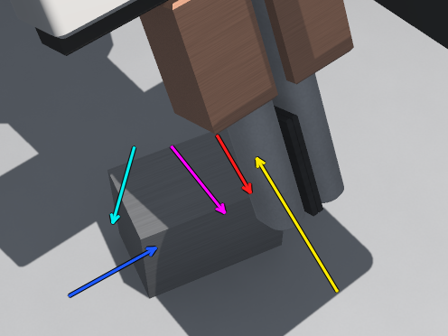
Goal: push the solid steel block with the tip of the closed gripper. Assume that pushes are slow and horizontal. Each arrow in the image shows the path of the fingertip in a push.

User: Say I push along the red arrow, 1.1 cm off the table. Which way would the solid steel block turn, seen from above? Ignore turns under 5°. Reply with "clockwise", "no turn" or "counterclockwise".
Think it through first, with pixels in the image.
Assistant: The push goes from (217, 135) to (250, 192).
In the image, it goes mostly down.
The center of mass is at (198, 209). Projected to the push's height, it's at (199, 223).
The push's line passes right of the center of mass.
Pushing down, right of the center of mass, turns it clockwise.
Answer: clockwise
